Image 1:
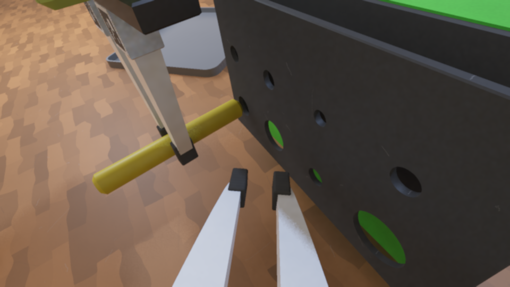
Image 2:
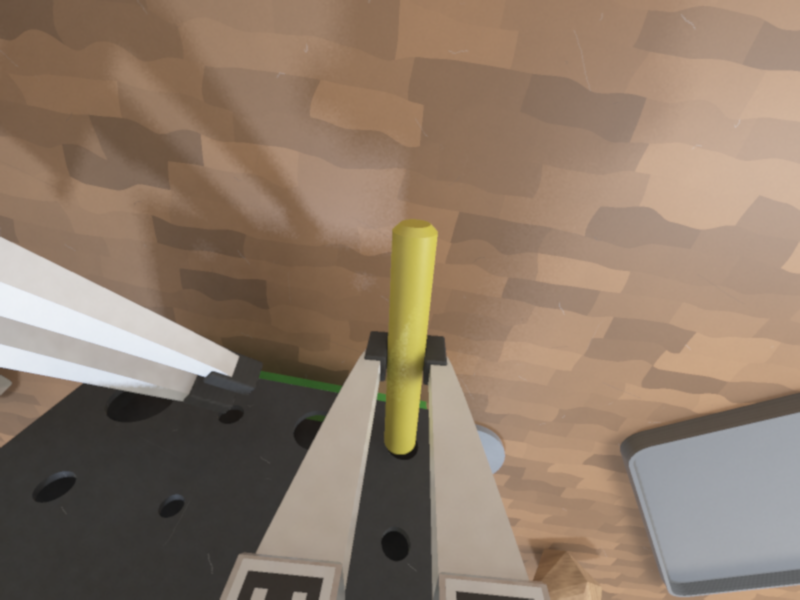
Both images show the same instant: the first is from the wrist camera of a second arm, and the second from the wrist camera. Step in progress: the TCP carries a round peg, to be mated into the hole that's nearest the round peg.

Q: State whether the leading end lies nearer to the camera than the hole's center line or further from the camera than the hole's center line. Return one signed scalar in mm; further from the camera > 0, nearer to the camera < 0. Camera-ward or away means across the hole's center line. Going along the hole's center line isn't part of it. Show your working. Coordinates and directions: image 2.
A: Image 2: leading end at (399, 443), hole at (402, 444)
Image 1: leading end at (239, 106), hole at (243, 106)
Let g be the gap along the axis, d the offset away from image 2's camera, and s the offset to the right in image 2
s ≈ -1.2 mm
In image 2 it looks 0.1 mm out along the axis: 0.6 g + 0.8 d + 0.01 s = 0.1
In image 1 it looks 2.8 mm out along the axis: 0.95 g + 0.23 d + 0.2 s = 2.8
Solving: g = 3.9 mm, d = -2.8 mm
Answer: -2.8
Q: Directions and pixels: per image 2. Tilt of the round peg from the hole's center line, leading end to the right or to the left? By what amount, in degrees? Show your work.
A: Leading end at (399, 443)
50 mm back along its center line: (406, 343)
If it were straight, that would be at (428, 346)
The difference has a component of 21.5 px to the left
At about 3.1 px/mm, that's 21.5 / 3.1 = 6.9 mm
Its rear end leans asin(6.9 / 50) = 8° that way, so its leading end points to the right
Answer: Right, 8 degrees
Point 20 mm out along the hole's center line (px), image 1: (216, 118)
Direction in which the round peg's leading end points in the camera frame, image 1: [0.78, -0.51, 0.37]
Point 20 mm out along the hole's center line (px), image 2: (412, 412)
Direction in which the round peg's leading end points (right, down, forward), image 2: [-0.05, 0.87, 0.49]
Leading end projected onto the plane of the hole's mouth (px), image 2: (397, 449)
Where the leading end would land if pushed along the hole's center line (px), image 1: (244, 104)
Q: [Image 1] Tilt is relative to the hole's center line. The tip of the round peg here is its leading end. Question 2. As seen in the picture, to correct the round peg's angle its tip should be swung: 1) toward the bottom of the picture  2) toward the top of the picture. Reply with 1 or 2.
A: 1
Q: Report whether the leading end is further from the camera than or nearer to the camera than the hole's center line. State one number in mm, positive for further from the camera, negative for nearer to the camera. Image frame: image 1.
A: -2.9
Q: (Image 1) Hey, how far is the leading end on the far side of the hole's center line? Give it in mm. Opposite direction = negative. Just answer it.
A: -2.9
